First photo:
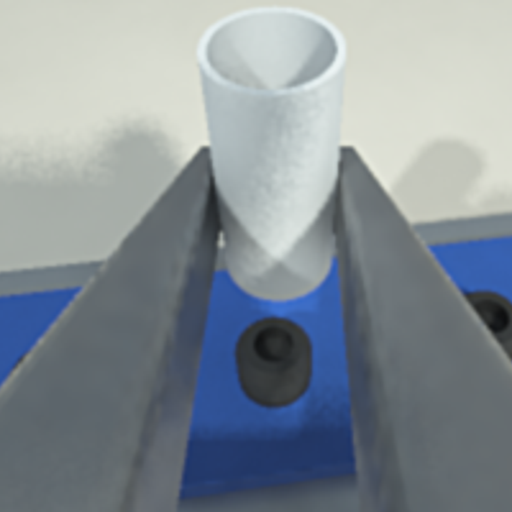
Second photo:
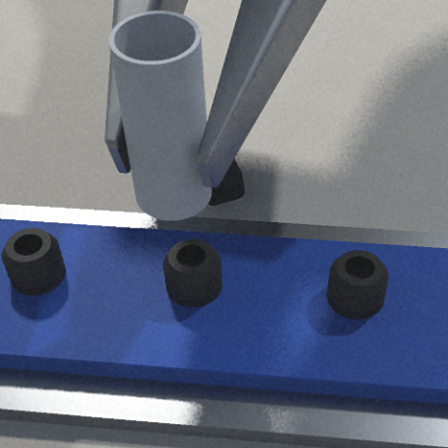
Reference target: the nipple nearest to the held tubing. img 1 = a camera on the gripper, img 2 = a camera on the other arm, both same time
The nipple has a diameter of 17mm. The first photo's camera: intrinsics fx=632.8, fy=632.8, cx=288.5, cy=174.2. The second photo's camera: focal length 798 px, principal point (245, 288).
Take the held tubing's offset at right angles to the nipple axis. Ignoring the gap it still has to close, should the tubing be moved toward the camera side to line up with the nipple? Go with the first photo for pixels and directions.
Yes

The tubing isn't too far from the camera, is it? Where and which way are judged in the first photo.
Yes, it is.

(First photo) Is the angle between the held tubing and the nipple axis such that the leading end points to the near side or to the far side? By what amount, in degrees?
0 degrees

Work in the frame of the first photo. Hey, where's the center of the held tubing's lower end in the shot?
(279, 255)

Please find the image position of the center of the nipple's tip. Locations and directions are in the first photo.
(273, 343)

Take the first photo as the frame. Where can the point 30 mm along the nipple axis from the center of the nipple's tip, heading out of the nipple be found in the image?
(268, 262)

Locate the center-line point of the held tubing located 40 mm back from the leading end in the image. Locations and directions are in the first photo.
(273, 87)

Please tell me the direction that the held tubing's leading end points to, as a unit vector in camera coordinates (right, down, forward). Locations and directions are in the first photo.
[0.01, 0.68, 0.73]

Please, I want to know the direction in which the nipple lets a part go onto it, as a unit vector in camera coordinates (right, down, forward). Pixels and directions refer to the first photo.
[0.01, 0.68, 0.73]

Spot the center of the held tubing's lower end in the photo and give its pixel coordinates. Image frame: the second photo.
(173, 193)

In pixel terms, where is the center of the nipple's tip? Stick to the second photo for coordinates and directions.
(191, 255)

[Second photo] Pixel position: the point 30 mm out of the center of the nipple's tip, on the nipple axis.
(183, 179)

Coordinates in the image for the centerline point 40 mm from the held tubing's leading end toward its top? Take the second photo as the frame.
(158, 62)

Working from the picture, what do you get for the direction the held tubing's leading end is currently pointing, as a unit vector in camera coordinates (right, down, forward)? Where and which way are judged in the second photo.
[0.02, 0.62, 0.78]

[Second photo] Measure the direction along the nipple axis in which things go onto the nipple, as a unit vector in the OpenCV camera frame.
[0.02, 0.62, 0.78]

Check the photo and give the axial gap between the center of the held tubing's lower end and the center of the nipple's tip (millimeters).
27.5 mm

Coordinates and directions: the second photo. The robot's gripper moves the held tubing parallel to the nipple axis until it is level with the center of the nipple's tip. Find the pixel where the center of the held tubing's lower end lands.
(182, 263)

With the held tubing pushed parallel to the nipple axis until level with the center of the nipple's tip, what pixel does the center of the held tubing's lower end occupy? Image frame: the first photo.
(281, 330)

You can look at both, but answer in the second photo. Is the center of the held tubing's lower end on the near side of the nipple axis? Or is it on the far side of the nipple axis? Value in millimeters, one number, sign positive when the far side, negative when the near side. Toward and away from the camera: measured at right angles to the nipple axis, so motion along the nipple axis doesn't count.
-2.4

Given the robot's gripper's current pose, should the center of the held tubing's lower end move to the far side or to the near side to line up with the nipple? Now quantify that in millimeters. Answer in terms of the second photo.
Far side, 2.4 mm
